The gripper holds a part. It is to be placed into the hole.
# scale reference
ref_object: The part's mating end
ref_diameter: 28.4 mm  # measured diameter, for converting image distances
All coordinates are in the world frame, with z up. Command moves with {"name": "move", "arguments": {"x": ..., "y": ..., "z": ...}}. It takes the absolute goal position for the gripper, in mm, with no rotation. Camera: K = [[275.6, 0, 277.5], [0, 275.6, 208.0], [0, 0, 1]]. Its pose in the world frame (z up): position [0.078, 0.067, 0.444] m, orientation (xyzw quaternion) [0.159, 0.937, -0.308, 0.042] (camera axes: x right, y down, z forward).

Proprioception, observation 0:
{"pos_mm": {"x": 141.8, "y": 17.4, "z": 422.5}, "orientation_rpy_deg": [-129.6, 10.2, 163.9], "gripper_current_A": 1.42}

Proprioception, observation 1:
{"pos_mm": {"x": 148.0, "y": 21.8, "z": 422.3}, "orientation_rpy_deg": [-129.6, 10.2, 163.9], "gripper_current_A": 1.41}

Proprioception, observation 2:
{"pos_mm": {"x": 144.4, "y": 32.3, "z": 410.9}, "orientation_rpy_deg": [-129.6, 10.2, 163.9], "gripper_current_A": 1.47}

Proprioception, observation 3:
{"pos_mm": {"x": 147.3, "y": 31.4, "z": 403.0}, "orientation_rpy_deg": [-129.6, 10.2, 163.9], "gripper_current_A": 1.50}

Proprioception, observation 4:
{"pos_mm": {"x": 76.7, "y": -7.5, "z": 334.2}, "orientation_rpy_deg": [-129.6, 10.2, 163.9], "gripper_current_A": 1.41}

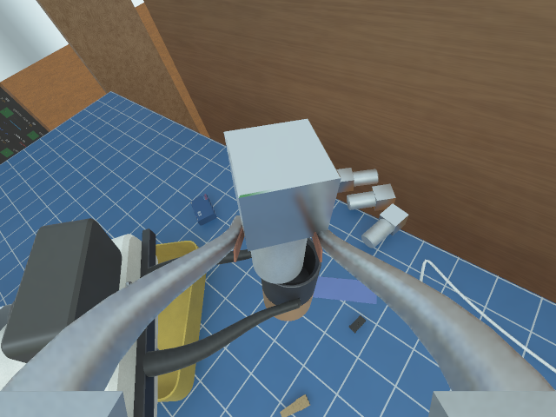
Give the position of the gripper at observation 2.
{"x": 144.4, "y": 32.3, "z": 410.9}
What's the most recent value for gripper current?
1.41 A
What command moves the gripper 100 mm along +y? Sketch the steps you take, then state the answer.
Now at {"x": 76.7, "y": -7.5, "z": 334.2}
Move by {"x": 0.0, "y": 100.0, "z": 0.0}
x: 76.7 + 0.0 = 76.7
y: -7.5 + 100.0 = 92.5
z: 334.2 + 0.0 = 334.2
=> {"name": "move", "arguments": {"x": 76.7, "y": 92.5, "z": 334.2}}
